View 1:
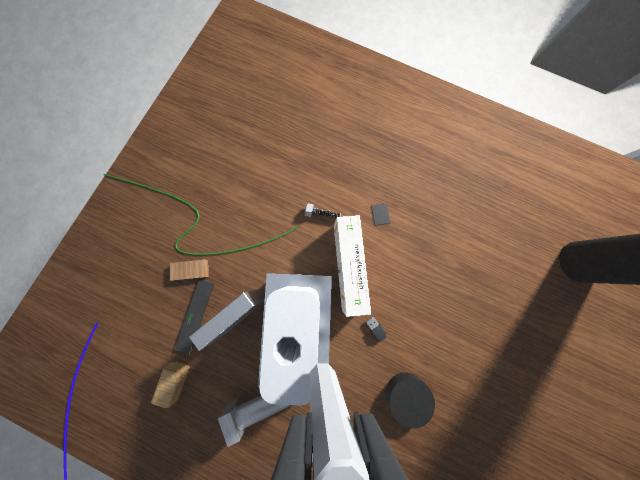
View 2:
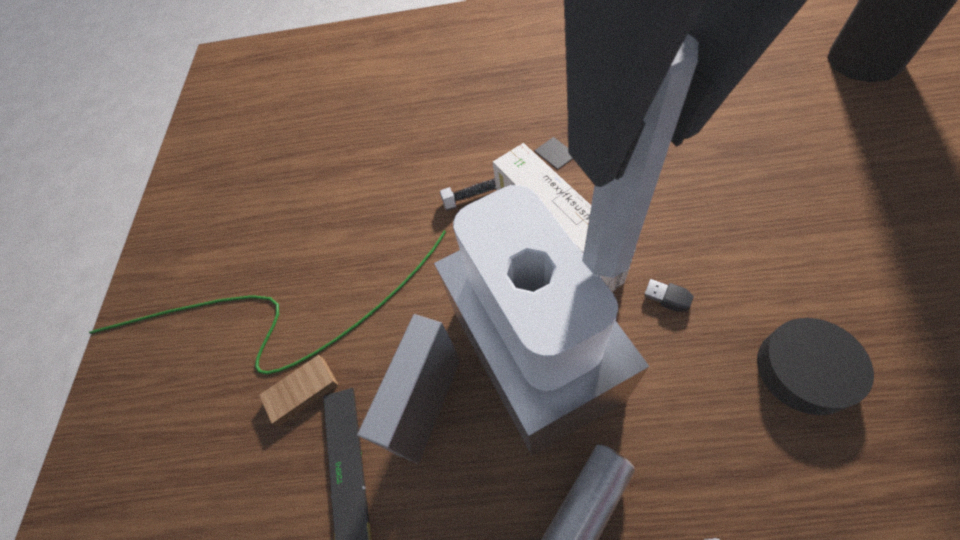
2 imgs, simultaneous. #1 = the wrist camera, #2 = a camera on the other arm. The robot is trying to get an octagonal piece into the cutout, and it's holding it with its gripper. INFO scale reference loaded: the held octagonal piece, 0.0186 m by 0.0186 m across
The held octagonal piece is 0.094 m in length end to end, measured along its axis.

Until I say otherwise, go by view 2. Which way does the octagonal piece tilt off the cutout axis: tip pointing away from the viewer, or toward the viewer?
toward

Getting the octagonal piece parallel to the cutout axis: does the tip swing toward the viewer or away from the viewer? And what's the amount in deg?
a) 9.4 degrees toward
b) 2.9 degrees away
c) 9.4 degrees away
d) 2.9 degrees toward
b

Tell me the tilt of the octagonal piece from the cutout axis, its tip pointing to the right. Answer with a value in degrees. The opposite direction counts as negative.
-1.0

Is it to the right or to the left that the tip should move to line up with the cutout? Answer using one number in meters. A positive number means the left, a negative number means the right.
0.0308

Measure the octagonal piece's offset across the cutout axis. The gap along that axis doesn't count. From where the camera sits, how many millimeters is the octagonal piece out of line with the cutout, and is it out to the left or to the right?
30.8 mm, to the right
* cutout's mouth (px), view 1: (287, 350)
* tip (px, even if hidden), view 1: (322, 376)
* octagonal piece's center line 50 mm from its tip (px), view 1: (329, 416)
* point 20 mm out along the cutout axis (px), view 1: (283, 360)
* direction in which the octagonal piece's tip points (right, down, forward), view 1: [-0.06, 0.18, 0.98]
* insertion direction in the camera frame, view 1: [-0.02, 0.15, 0.99]
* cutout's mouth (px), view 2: (530, 269)
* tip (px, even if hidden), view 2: (605, 258)
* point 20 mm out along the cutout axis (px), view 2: (528, 245)
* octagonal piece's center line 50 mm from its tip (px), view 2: (626, 173)
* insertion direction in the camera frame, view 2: [0.12, 0.49, 0.86]
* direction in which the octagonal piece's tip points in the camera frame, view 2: [0.10, 0.53, 0.84]
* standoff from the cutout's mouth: 0.0067 m
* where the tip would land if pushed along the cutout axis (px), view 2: (603, 266)
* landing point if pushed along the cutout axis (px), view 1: (322, 372)

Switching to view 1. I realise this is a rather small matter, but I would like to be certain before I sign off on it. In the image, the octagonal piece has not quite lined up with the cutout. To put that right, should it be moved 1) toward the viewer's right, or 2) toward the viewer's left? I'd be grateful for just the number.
2

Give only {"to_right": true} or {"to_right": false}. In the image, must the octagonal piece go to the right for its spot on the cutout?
{"to_right": false}

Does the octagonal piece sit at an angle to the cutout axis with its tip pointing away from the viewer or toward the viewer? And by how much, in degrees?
away, 2.0 degrees
